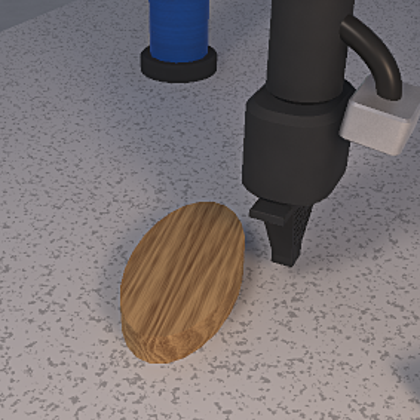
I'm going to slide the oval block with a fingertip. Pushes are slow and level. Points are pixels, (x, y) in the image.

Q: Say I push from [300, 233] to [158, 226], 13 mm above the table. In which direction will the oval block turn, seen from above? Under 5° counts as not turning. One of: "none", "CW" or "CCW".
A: CCW
